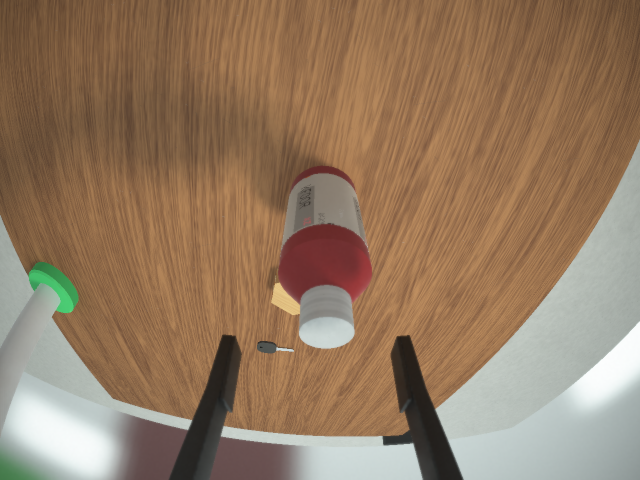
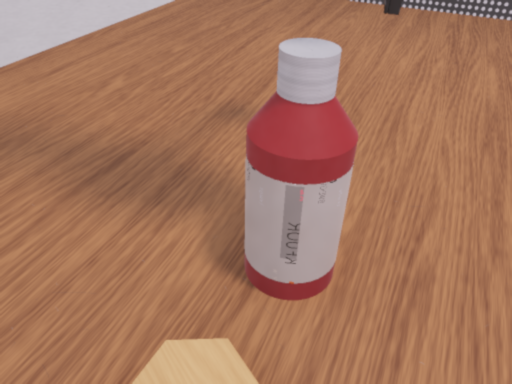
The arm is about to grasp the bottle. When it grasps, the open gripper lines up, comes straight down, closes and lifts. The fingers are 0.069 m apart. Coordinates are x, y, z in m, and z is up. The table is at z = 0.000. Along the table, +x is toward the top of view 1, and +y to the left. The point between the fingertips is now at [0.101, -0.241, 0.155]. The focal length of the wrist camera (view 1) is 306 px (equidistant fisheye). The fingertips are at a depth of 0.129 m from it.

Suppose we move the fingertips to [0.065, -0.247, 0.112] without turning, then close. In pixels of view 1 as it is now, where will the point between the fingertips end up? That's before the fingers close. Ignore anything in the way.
[325, 319]

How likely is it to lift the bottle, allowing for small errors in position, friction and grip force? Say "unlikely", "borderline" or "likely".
unlikely

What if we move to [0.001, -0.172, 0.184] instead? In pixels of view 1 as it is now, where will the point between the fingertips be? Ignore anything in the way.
[216, 451]

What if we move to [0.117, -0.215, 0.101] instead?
[267, 242]

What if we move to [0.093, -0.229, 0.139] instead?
[292, 328]

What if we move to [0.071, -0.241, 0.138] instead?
[316, 348]

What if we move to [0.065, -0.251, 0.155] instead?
[335, 382]

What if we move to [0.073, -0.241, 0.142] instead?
[316, 353]

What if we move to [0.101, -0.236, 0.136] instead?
[304, 313]

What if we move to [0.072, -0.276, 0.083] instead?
[368, 278]
